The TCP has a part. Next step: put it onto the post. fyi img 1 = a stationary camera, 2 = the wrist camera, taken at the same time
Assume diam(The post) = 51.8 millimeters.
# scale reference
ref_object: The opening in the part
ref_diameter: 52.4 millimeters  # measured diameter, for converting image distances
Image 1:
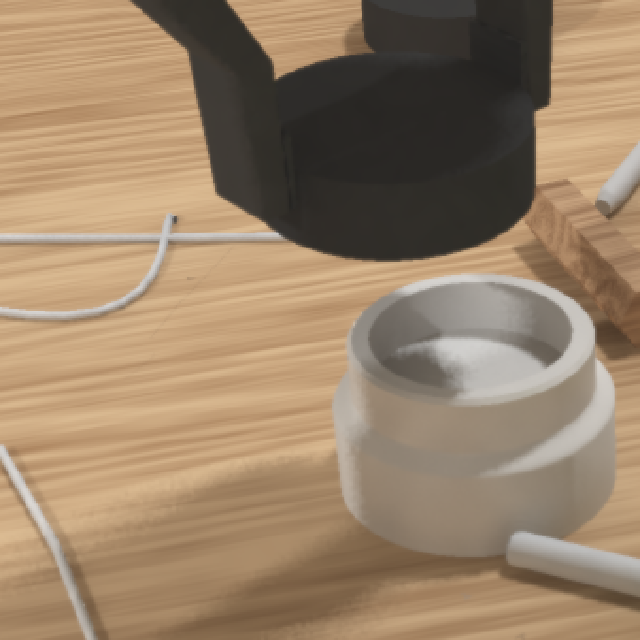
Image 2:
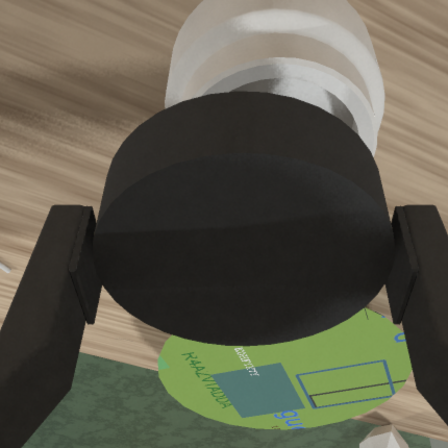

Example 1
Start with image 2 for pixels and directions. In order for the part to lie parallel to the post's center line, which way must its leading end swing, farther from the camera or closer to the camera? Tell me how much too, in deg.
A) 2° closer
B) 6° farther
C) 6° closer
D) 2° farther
D
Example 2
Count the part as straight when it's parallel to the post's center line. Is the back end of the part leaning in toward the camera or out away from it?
away
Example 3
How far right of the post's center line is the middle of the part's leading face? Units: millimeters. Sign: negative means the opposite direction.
-7.9
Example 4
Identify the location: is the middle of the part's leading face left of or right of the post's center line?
left
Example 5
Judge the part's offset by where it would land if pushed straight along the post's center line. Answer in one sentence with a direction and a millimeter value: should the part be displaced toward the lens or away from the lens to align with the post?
It should be displaced 11.3 mm away from the lens.
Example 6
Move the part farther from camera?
Yes
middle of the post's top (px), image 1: [470, 333]
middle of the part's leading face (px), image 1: [395, 189]
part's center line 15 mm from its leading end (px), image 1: [391, 120]
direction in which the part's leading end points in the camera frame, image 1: [-0.02, 0.77, 0.64]
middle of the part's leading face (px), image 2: [243, 206]
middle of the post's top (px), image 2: [276, 151]
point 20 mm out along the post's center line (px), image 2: [279, 204]
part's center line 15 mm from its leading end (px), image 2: [243, 262]
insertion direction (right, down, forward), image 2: [0.00, -0.74, 0.67]
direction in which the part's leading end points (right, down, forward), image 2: [0.00, -0.76, 0.65]
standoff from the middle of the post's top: 32.1 mm
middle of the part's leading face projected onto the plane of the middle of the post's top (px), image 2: [243, 115]
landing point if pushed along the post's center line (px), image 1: [406, 328]
